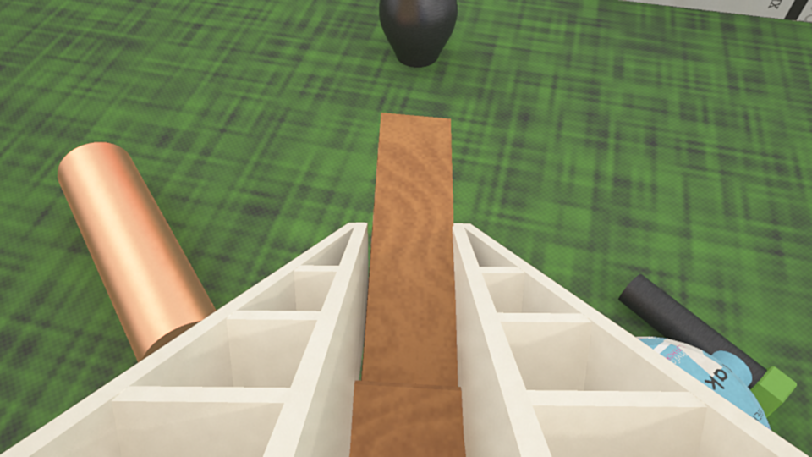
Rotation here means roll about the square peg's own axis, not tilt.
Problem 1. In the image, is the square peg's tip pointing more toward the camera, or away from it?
Away
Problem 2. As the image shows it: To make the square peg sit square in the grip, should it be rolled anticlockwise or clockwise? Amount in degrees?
Anticlockwise, 6°
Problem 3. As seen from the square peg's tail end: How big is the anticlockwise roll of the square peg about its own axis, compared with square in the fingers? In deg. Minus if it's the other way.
-6
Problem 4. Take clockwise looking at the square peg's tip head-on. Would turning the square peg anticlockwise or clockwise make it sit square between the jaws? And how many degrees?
Clockwise, 6°
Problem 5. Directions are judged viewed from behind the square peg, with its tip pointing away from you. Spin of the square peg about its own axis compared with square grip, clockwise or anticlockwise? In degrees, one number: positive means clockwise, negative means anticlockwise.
6
